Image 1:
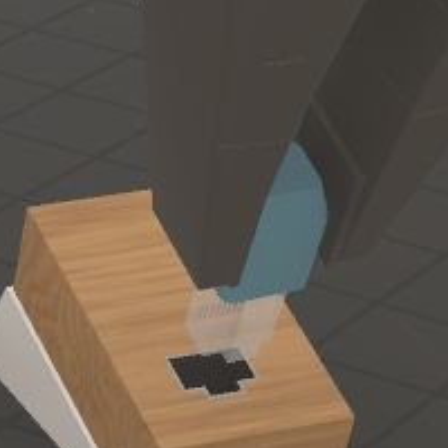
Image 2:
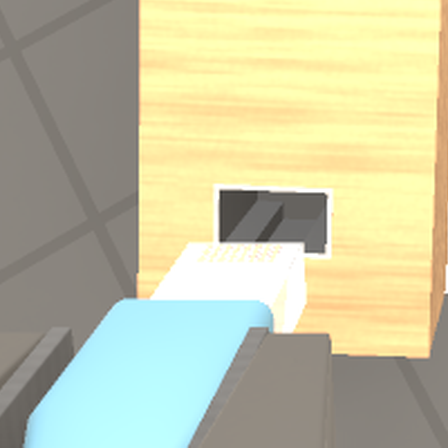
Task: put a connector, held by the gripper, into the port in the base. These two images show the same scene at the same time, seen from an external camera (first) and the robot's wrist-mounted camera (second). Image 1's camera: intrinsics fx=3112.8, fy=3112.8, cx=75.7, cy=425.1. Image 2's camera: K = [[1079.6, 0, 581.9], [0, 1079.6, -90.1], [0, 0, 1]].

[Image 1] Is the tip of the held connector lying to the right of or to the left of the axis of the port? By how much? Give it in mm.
Right, 1.0 mm
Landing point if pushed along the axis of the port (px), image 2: [272, 237]
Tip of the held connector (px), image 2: [248, 271]
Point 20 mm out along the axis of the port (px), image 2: [213, 304]
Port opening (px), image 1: [211, 368]
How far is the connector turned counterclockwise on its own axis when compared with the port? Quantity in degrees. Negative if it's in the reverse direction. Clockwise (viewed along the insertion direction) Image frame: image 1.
2.7
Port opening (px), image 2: [272, 221]
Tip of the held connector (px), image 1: [226, 334]
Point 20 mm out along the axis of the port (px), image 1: [234, 271]
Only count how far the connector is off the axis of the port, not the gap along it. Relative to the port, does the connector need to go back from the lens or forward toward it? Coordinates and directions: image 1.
Back from the lens, 1.5 mm.
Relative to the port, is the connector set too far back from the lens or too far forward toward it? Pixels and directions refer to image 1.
Too far forward toward the lens, 1.5 mm.
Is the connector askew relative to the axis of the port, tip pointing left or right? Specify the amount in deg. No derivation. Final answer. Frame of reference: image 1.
Left, 3.0°
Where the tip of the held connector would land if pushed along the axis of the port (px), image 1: [216, 376]
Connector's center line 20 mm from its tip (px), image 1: [255, 244]
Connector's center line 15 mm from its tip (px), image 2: [197, 360]
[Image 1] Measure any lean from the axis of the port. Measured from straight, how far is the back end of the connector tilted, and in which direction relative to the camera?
5.3°, toward the camera
